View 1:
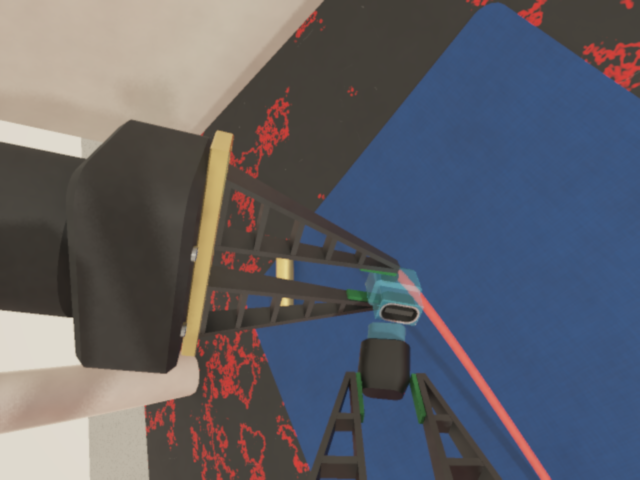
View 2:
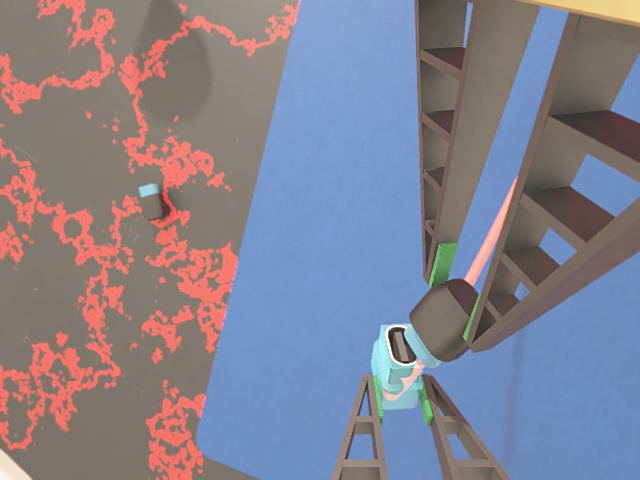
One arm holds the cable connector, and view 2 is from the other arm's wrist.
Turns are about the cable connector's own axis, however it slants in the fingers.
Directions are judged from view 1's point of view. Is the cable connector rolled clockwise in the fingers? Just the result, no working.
No

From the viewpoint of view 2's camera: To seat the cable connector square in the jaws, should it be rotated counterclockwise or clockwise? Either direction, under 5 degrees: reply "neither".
Clockwise

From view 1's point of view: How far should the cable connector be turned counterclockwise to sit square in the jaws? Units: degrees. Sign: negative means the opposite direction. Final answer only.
-15

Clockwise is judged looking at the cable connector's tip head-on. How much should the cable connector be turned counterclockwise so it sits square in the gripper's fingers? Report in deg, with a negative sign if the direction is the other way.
+15
